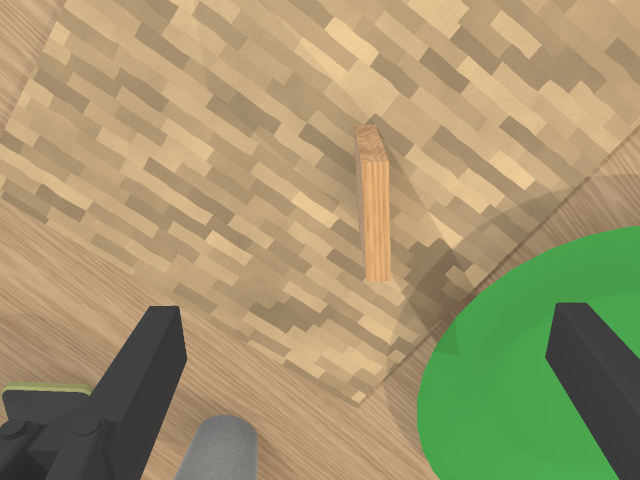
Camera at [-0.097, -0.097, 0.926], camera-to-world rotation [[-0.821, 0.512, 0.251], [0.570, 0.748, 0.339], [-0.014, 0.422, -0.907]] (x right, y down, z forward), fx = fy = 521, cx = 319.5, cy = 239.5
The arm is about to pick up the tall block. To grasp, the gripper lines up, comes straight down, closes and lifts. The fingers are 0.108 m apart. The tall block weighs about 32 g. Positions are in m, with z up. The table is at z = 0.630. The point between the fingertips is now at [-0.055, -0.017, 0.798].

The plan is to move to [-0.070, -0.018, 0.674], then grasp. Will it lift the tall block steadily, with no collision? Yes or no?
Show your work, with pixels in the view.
Open fingertips: [266, 175] and [481, 172]
Their height above the table: 0.044 m
Way in: clear.
The fingers overlap it by 0.029 m from their tips.
Width at the pads: 0.012 m
Once gripped, the pads press on it head-on.
Weight: about 32 g
Center of mass: [371, 197], 0.015 m horizontally from the middle of where it's gripped
The pads can hold that.
Answer: Yes
